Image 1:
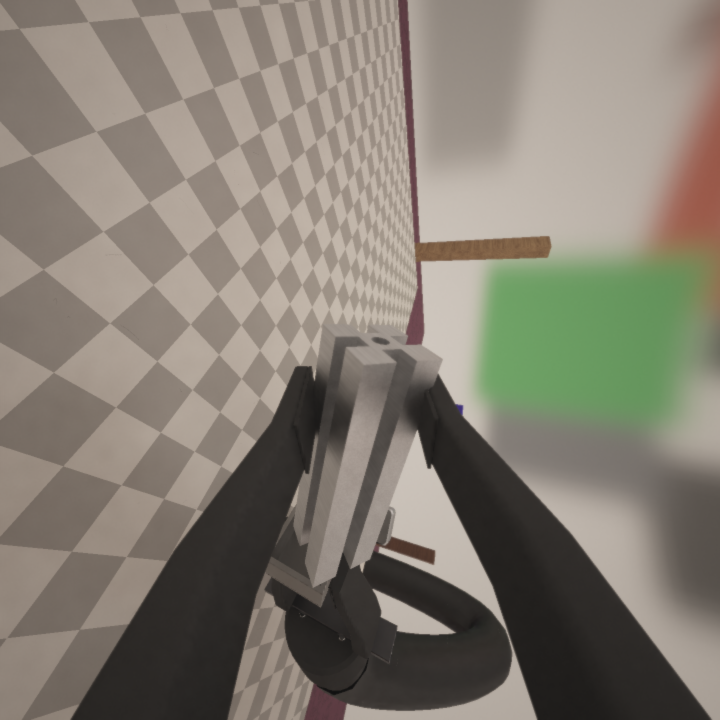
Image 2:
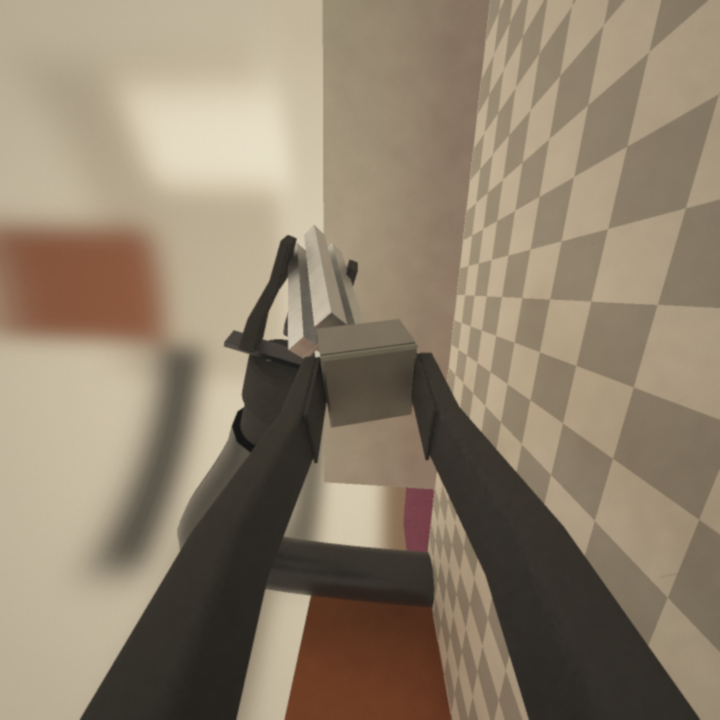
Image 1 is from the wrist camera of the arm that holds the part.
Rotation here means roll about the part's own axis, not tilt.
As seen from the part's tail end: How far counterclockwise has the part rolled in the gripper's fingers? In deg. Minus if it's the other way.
28.0
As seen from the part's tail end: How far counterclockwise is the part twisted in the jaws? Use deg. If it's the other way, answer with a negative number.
28.0
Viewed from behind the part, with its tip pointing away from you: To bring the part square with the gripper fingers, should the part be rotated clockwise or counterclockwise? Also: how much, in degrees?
28.0 degrees clockwise
